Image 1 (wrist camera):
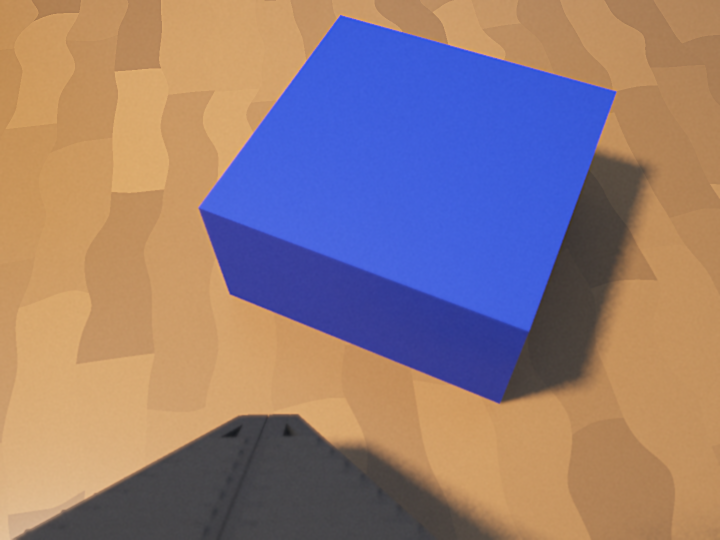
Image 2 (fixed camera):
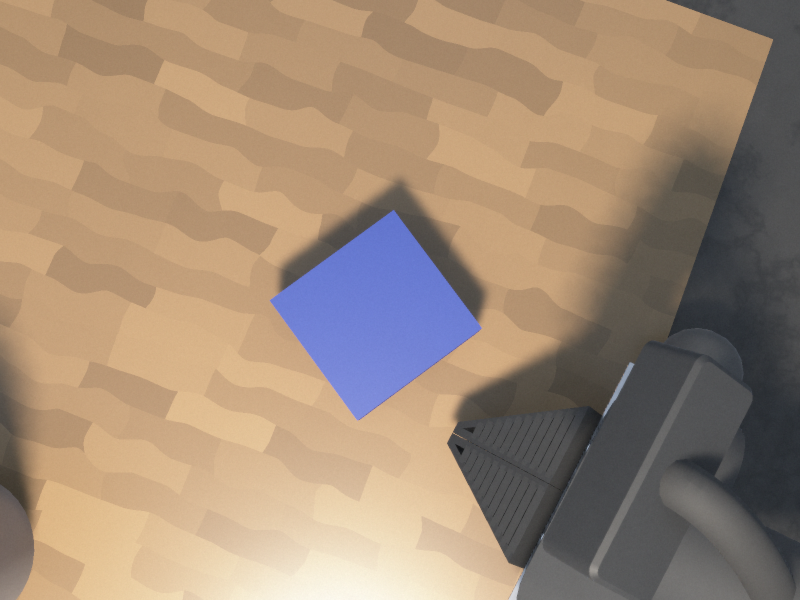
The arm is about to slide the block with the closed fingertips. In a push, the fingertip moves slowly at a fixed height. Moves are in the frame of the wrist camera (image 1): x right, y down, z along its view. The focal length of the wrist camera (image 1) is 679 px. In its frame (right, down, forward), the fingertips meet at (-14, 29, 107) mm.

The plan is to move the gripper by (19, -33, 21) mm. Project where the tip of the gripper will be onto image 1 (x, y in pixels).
(387, 246)

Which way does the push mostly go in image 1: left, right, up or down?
up

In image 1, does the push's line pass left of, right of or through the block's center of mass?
Through it

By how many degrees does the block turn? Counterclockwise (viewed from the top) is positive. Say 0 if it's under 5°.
0
